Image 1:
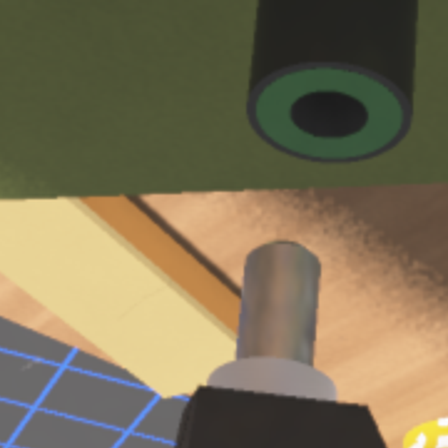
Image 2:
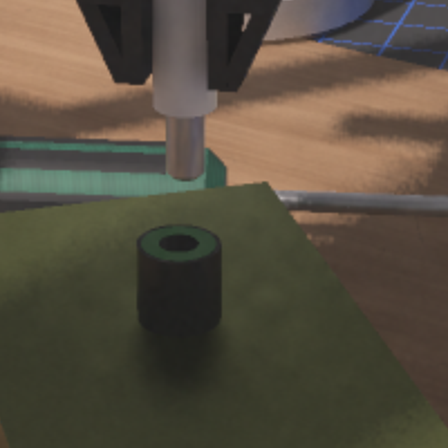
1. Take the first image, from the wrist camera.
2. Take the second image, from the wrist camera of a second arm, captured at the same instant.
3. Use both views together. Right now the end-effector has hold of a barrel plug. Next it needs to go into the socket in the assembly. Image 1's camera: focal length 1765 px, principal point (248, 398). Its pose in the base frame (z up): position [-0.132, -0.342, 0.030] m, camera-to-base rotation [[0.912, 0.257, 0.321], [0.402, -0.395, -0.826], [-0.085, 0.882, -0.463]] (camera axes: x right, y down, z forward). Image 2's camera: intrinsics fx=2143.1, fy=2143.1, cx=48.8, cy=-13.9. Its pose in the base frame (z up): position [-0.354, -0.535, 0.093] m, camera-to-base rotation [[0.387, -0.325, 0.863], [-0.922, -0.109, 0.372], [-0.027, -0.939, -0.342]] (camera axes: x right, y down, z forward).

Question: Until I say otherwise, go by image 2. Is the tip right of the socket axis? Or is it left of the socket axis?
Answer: right
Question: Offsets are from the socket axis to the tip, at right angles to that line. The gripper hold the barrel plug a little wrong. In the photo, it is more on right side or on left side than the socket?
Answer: Right side
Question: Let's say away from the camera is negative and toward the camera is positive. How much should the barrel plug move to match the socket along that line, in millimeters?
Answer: -2 mm
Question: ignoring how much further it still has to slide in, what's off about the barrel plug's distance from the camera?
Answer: it's too close
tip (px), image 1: (283, 254)
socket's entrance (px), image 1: (329, 114)
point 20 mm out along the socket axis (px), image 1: (310, 347)
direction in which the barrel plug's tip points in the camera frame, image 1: [0.09, -0.88, 0.46]
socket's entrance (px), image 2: (178, 243)
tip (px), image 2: (185, 175)
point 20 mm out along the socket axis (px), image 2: (177, 117)
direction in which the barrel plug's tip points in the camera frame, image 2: [0.03, 0.94, 0.34]
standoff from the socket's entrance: 12 mm
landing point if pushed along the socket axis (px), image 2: (185, 251)
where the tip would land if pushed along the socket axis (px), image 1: (296, 119)
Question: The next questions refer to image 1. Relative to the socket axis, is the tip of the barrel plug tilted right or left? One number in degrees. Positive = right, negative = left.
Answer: 0
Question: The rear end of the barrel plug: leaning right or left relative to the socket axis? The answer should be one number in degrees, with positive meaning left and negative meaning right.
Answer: 0
